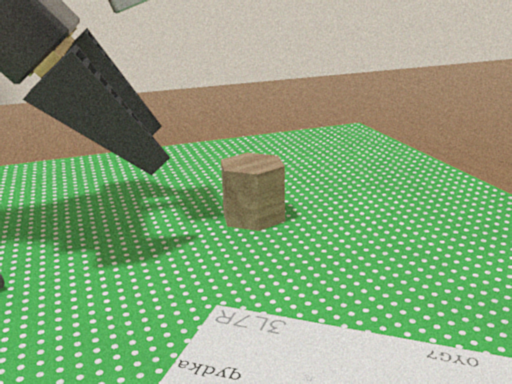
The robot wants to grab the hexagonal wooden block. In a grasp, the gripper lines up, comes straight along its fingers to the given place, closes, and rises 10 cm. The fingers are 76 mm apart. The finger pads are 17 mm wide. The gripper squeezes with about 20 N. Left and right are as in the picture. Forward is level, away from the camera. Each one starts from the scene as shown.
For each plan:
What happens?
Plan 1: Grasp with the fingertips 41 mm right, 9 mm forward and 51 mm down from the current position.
It slips out as the fingers close.
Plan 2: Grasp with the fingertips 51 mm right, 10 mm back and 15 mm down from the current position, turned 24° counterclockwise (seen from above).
It slips out of the fingers as they lift.
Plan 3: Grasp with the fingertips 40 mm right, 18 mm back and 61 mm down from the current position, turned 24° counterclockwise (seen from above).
A finger hits the table on the way in.
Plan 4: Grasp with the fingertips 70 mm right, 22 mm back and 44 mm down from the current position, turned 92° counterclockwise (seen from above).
It slips out as the fingers close.
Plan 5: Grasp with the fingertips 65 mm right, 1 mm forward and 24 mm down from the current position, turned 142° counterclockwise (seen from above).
It's held firmly, and lifts cleanly.
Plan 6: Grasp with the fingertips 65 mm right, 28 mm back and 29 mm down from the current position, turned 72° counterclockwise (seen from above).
A finger catches its edge, and pushes it aside.
